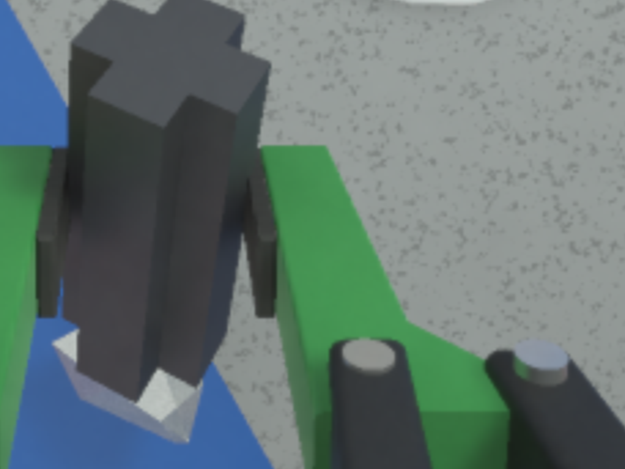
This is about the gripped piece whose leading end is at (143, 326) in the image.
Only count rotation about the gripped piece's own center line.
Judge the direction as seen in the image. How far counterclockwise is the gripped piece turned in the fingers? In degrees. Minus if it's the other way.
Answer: -28
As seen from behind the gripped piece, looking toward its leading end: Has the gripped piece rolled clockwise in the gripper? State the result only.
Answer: Yes
